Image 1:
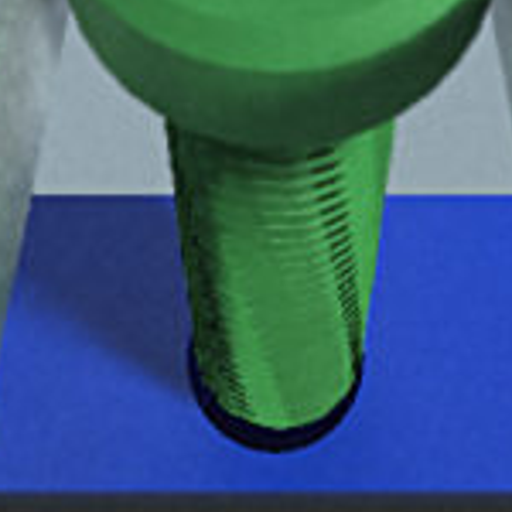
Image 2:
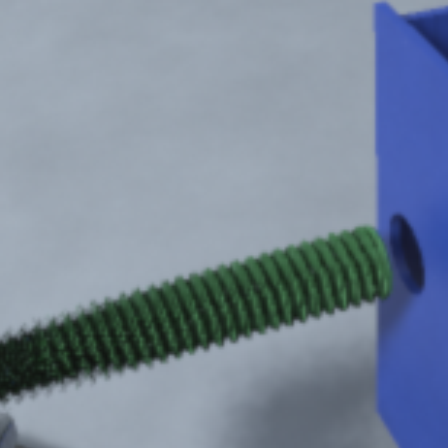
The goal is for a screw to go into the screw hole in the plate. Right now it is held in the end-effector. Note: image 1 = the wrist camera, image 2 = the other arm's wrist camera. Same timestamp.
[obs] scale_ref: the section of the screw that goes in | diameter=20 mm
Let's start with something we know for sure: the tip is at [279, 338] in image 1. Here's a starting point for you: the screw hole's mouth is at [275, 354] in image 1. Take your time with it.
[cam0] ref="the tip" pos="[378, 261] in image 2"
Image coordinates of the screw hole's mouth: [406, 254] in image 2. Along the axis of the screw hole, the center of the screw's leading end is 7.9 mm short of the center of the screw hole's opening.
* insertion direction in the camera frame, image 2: [0.94, -0.28, 0.21]
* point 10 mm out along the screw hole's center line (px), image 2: [370, 264]
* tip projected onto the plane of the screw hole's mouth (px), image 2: [407, 253]
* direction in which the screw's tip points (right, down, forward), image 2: [0.94, -0.28, 0.21]
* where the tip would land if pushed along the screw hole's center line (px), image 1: [279, 356]
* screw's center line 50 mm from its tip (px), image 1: [279, 196]
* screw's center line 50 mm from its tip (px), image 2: [187, 315]
